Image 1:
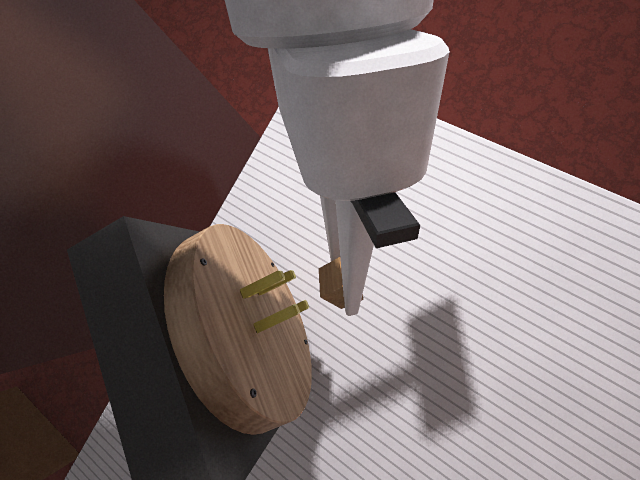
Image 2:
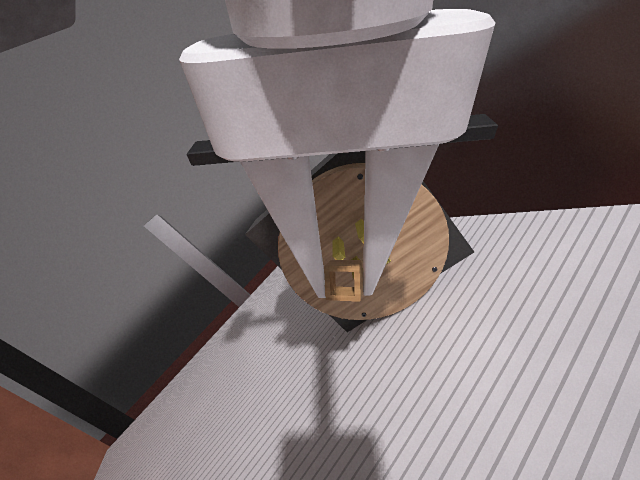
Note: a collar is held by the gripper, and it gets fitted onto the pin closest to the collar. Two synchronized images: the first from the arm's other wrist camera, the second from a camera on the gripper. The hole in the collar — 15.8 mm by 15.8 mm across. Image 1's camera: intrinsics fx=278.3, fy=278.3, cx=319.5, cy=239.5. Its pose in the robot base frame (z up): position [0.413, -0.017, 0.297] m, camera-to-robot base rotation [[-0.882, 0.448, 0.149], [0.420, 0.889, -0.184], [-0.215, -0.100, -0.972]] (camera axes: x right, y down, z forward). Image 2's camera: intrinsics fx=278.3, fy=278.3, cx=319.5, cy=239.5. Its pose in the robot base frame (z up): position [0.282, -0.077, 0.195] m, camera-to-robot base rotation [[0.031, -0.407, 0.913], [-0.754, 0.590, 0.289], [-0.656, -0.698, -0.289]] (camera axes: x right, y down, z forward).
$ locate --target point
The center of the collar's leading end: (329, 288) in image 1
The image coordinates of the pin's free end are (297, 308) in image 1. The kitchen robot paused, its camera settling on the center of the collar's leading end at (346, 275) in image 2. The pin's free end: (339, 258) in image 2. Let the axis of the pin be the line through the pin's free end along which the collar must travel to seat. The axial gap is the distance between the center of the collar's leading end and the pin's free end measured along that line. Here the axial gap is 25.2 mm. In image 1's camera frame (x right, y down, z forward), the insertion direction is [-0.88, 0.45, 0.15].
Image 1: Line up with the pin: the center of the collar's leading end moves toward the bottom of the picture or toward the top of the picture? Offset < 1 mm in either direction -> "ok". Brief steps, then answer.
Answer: Leading end at (329, 288), pin at (297, 308)
Gap along the axis ≈ 25.2 mm
Pushed straight on, it lands at (297, 304)
Its miss has a component of 4.1 px toward the top of the picture
Scale that way ≈ 1.49 px/mm
Offset = 4.1 / 1.49 = 2.8 mm
Answer: down
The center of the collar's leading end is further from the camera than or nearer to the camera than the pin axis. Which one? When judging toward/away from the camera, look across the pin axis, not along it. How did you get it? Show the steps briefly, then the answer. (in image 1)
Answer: Image 1: leading end at (329, 288), pin at (297, 308)
Image 2: leading end at (346, 275), pin at (339, 258)
Let g be the gap along the axis, d the offset away from image 1's camera, and s the offset downward in image 1
s ≈ -2.8 mm
In image 1 it looks 25.0 mm out along the axis: 0.95 g + 0.32 d = 25.0
In image 2 it looks 4.3 mm across the axis (right is positive): 0.59 d - 0.81 s = 4.3
Solving: g = 25.2 mm, d = 3.4 mm
Answer: further
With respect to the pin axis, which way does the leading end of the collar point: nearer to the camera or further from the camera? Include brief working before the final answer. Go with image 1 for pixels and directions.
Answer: If it were straight, the collar would be seen about 79° from end-on
It's seen about 59° from end-on
Its back end leans 79 - 59 = 20° nearer to the camera, so its leading end points further from the camera
Answer: further
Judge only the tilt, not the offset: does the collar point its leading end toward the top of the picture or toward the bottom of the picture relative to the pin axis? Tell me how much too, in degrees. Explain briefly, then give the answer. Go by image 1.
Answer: Leading end at (329, 288)
10 mm back along its center line: (341, 282)
If it were straight, that would be at (343, 282)
The difference has a component of 0.0 px toward the bottom of the picture
At about 1.53 px/mm, that's 0.0 / 1.53 = 0.0 mm
Its back end leans asin(0.0 / 10) = 0° that way
Answer: 0°
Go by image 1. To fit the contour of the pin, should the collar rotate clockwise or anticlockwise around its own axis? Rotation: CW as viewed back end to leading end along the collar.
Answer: anticlockwise
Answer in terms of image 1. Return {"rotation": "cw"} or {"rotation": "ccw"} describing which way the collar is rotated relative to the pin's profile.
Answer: {"rotation": "cw"}
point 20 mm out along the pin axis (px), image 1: (323, 296)
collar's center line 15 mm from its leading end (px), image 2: (342, 282)
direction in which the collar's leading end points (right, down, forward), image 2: [0.25, -0.15, 0.96]
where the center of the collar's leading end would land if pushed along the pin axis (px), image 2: (344, 259)
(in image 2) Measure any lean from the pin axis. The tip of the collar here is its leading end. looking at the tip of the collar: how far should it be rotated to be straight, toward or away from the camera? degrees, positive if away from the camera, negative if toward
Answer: -16°
